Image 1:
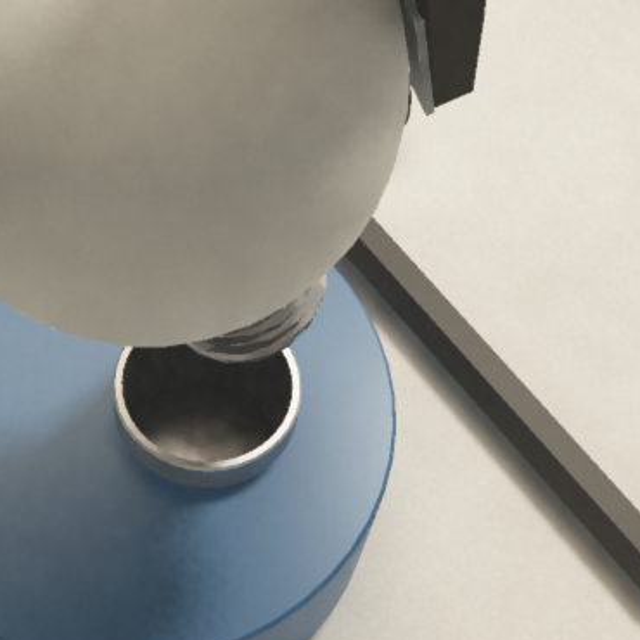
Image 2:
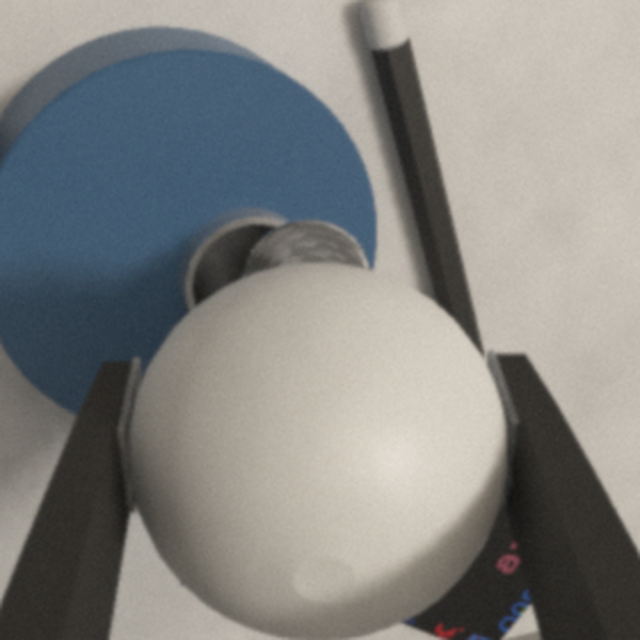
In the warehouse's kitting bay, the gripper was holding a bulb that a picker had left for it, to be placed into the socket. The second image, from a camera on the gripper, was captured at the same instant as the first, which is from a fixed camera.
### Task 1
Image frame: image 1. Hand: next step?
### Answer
Tilt the bulb's tail end 13.0° to the right and 11.0° away from the viewer, pivoting on its leading end. Shift the bulb 0.0039 m to the left and 0.0092 m toward the viewer. Then push it straight in.
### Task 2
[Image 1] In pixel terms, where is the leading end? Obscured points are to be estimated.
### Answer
(243, 284)
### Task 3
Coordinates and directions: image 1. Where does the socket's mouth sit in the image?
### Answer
(207, 383)
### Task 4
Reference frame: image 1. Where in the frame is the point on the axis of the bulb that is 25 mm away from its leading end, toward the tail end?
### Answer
(209, 215)
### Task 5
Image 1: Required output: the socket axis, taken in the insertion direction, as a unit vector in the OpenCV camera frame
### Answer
[0.00, 0.44, 0.90]
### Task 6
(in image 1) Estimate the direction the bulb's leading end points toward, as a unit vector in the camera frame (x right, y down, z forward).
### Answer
[0.24, 0.28, 0.93]
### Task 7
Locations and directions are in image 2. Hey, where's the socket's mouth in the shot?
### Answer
(253, 283)
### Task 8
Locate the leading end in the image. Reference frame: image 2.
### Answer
(307, 275)
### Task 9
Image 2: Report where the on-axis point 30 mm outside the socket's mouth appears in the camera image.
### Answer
(294, 341)
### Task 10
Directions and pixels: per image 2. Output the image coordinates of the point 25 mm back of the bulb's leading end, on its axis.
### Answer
(310, 338)
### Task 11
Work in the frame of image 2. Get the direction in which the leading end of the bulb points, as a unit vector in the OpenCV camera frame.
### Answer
[0.00, -0.56, 0.83]
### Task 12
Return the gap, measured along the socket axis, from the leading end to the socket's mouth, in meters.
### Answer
0.0154
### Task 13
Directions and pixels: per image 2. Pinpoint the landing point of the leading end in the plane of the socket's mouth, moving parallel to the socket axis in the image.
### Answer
(285, 249)
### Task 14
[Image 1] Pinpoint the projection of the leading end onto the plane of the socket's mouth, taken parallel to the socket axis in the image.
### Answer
(237, 335)
